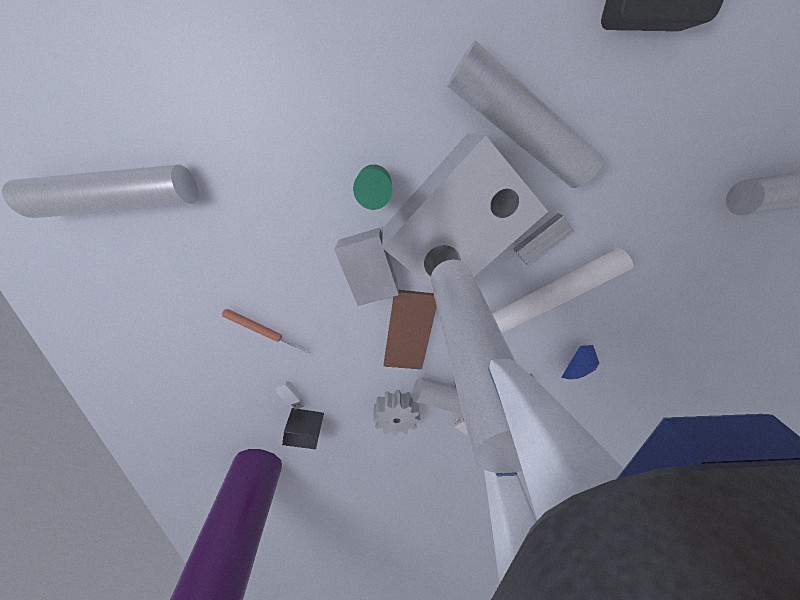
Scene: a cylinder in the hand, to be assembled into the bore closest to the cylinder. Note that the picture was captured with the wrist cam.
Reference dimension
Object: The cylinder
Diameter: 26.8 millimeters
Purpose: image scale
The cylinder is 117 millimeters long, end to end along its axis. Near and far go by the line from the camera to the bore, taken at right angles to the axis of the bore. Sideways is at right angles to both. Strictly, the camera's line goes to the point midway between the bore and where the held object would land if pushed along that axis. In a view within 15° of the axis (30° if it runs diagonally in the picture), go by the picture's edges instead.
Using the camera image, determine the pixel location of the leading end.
(451, 278)
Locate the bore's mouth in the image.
(442, 262)
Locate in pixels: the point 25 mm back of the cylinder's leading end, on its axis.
(458, 299)
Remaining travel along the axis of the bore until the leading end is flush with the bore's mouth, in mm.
22.8 mm
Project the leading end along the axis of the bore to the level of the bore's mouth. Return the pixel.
(445, 264)
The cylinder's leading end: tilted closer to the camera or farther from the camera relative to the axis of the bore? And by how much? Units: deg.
3° closer
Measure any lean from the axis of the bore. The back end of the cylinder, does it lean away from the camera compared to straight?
Yes
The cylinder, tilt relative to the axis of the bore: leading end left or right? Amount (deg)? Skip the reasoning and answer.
1° right
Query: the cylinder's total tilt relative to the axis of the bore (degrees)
3
